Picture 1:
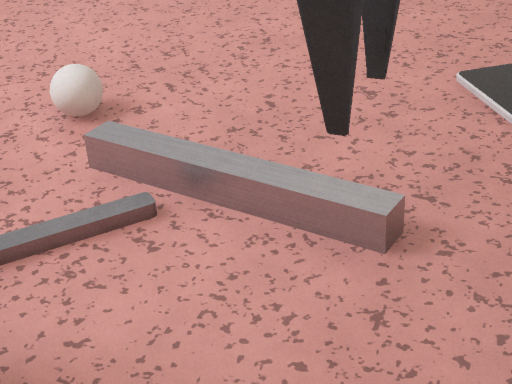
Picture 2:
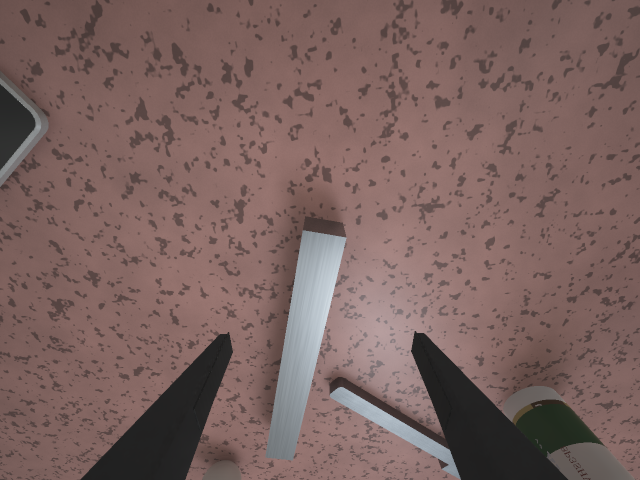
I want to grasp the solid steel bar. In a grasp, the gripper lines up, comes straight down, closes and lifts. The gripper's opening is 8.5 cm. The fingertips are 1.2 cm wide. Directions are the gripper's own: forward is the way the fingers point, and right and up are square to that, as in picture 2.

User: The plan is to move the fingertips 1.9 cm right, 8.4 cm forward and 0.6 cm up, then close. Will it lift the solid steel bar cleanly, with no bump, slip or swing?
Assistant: No

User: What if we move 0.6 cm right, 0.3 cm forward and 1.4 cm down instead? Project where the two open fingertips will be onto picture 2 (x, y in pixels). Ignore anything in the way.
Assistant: (248, 358) and (417, 358)

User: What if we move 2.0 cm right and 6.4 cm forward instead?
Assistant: (289, 272) and (411, 271)
